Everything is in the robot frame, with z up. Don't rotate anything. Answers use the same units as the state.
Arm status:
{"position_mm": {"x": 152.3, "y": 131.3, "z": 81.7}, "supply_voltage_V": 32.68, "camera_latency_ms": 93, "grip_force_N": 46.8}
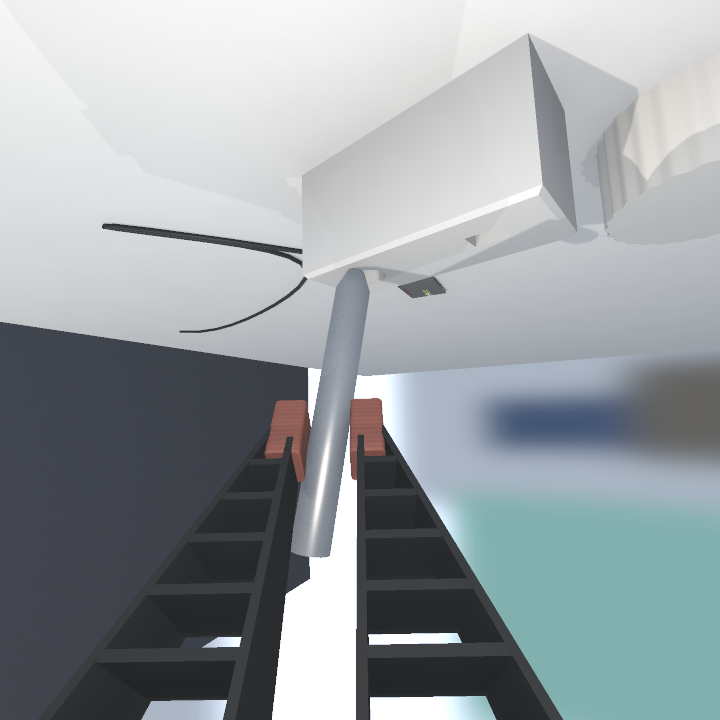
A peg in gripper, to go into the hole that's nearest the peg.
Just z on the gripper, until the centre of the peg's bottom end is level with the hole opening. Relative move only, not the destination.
{"x": 0.0, "y": 0.0, "z": -0.7}
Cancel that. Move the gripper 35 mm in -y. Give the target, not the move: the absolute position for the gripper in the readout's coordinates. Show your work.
Now at {"x": 152.3, "y": 131.3, "z": 81.7}
Move by {"x": 0.0, "y": -35.0, "z": 0.0}
x: 152.3 + 0.0 = 152.3
y: 131.3 - 35.0 = 96.3
z: 81.7 + 0.0 = 81.7
Answer: {"x": 152.3, "y": 96.3, "z": 81.7}
